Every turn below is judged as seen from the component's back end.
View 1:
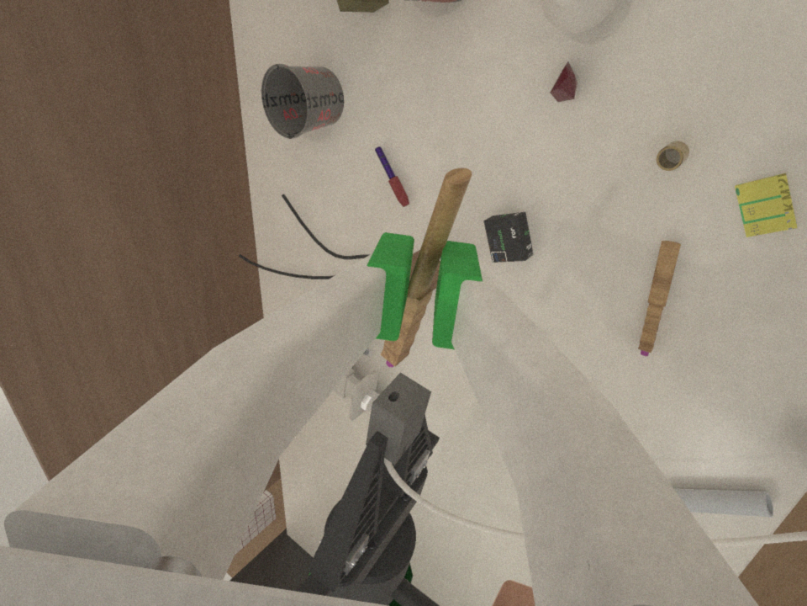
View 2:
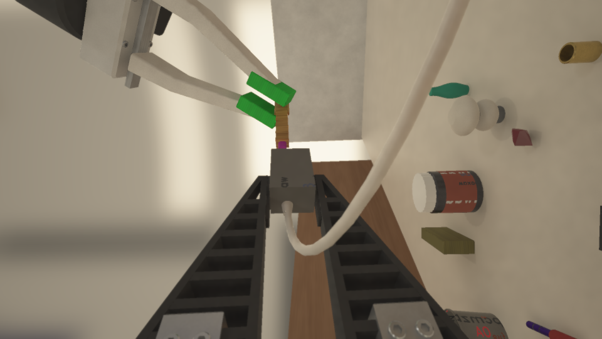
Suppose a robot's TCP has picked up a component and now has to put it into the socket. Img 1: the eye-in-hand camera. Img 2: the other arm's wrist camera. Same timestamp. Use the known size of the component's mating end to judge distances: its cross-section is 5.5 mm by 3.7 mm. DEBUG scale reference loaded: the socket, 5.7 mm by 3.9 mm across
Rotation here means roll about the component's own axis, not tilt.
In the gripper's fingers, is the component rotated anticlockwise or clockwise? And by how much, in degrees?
31 degrees clockwise
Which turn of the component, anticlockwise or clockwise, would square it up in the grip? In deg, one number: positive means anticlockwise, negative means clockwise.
31
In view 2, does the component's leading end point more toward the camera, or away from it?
Toward
